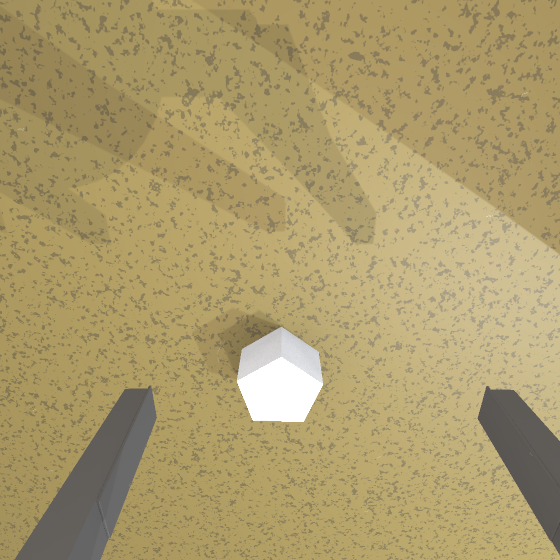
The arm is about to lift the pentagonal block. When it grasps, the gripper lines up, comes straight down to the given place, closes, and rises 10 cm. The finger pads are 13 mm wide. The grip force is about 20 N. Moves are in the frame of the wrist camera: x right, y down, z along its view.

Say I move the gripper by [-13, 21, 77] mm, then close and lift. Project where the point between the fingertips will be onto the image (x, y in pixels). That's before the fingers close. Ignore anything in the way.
[277, 396]

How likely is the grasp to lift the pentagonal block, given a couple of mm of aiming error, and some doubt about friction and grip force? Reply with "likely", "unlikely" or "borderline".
likely

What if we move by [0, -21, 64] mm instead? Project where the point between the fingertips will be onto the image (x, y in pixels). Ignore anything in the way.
[304, 315]

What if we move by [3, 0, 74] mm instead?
[309, 356]

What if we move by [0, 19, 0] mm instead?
[317, 463]

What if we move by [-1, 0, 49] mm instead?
[305, 367]

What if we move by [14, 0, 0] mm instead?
[364, 402]

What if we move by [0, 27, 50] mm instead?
[306, 429]
